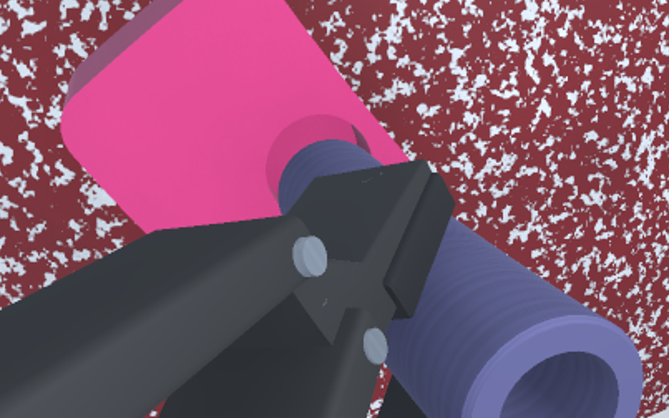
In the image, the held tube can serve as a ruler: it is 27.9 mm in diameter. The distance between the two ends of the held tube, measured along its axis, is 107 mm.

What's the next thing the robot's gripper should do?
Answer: Swing the held tube's tail end 4.9° toward the bottom of the picture, pivoting on its tip. Move the held tube 3.3 mm toward the top of the picture. Then guide it straight in.
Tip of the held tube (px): [332, 194]
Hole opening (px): [319, 168]
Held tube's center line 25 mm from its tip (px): [361, 226]
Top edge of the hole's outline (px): [312, 115]
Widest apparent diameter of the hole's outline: 109 px
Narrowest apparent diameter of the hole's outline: 103 px
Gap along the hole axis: 9.9 mm
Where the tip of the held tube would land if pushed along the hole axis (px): [321, 180]
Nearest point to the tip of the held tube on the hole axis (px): [330, 182]
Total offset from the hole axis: 3.3 mm
